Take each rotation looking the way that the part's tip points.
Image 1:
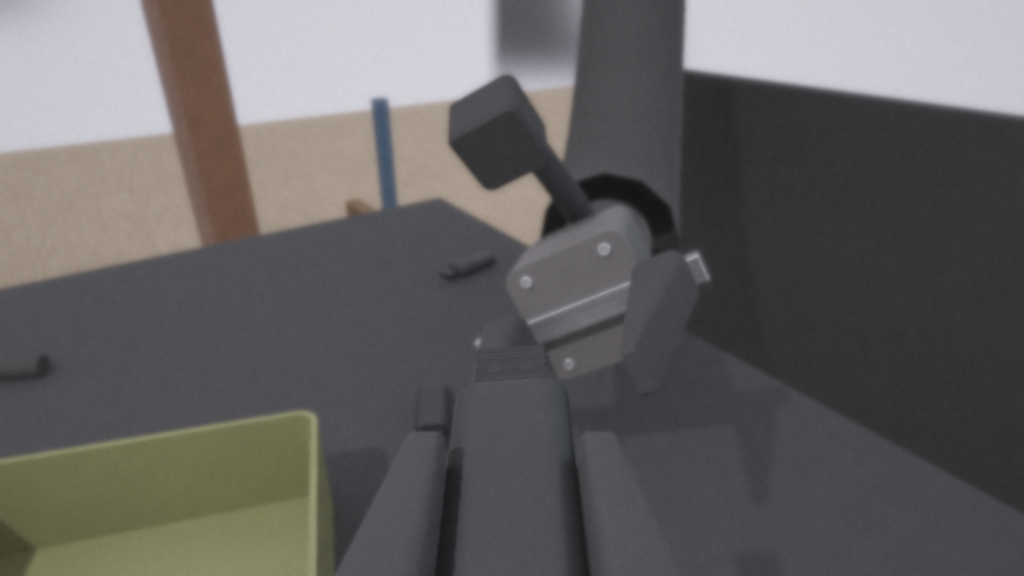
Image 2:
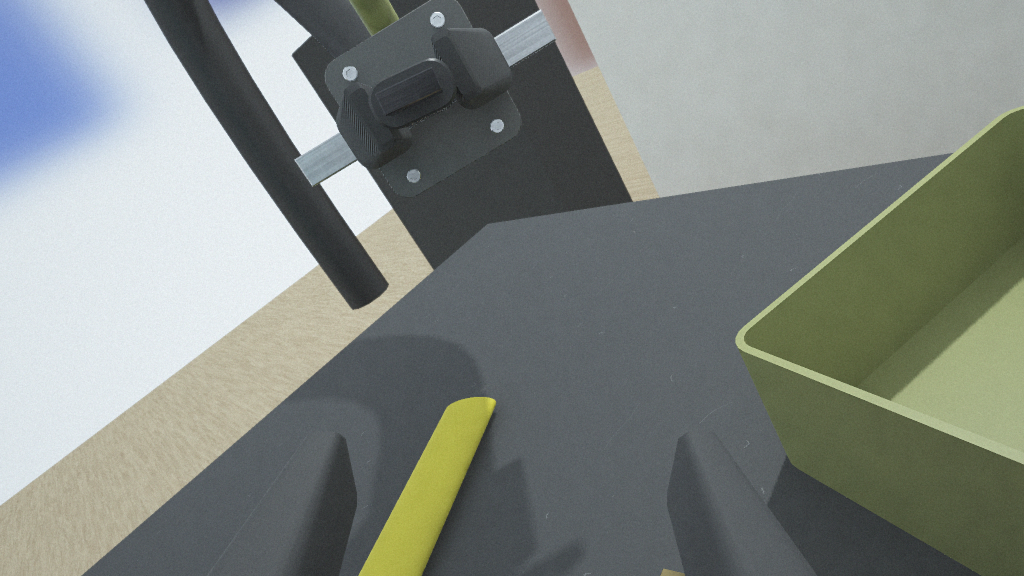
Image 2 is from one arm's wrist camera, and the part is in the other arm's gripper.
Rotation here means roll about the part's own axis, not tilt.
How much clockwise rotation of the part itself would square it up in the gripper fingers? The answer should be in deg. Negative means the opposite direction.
6
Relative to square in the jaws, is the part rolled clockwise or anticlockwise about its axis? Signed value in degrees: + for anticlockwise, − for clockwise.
6
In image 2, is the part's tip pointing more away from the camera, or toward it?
toward
